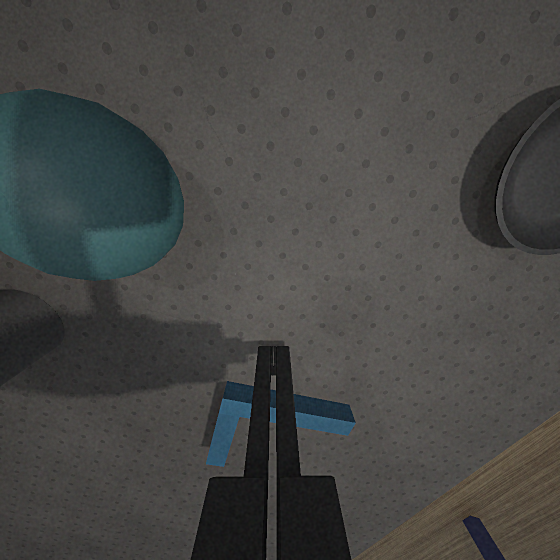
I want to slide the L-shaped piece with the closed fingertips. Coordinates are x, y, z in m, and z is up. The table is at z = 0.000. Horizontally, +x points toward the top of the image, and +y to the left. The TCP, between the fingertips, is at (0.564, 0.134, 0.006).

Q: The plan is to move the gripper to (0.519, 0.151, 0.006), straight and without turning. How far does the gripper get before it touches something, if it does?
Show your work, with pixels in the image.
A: Path of the gripper's tip: (273, 351) to (251, 397)
Height above the table: 0.006 m to 0.006 m
After 0.037 m, a finger hits the L-shaped piece at (244, 391).
Answer: About 0.037 m
